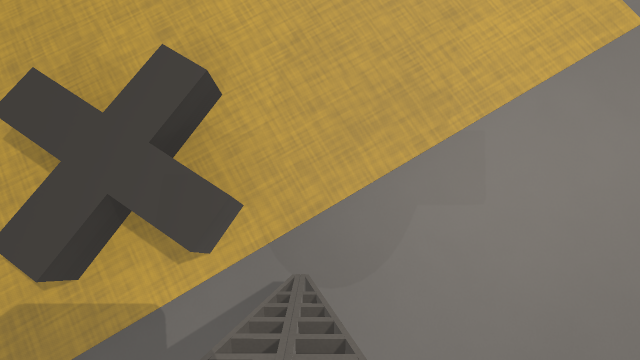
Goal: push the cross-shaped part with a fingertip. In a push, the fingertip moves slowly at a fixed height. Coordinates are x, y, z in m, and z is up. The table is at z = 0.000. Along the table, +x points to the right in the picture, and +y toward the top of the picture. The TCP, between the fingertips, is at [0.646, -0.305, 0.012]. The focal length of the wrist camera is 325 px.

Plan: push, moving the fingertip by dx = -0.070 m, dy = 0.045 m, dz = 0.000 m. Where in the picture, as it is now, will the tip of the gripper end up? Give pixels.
[131, 167]

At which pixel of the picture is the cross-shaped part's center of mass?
[120, 159]

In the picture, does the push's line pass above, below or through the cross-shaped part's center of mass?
Through it

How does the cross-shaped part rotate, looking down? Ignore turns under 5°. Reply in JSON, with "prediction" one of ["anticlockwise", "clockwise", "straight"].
{"prediction": "straight"}

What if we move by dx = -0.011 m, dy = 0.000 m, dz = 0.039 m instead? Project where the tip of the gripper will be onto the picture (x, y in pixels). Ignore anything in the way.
[243, 291]

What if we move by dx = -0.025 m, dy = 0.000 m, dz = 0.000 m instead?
[233, 283]

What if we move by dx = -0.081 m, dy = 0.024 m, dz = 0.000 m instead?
[96, 218]

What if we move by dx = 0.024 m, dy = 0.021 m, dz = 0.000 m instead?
[362, 225]
